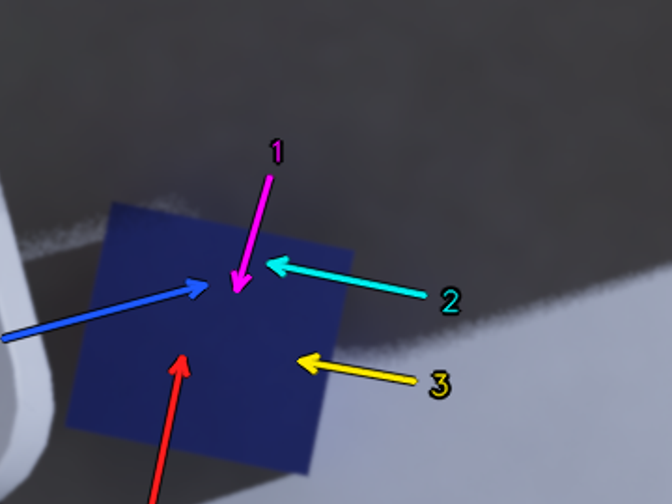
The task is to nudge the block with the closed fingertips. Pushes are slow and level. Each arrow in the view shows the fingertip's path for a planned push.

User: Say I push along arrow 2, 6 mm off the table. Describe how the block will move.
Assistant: It slides, and turns counterclockwise by about 35° (seen from above).
